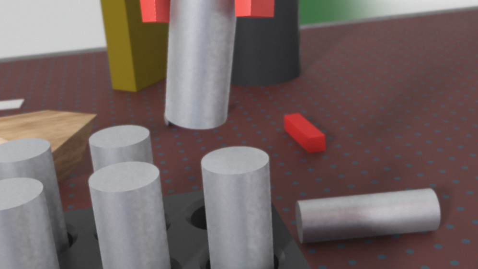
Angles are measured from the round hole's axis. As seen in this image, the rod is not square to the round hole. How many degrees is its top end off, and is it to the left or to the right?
9 degrees, to the right
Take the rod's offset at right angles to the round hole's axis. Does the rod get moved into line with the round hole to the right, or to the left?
right
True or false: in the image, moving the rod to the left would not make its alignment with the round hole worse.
False
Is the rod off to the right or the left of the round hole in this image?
The left
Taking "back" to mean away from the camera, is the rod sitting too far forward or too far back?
too far forward
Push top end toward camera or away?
away
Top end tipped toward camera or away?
toward
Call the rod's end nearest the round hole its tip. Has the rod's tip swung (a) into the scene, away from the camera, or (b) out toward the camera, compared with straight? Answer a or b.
a
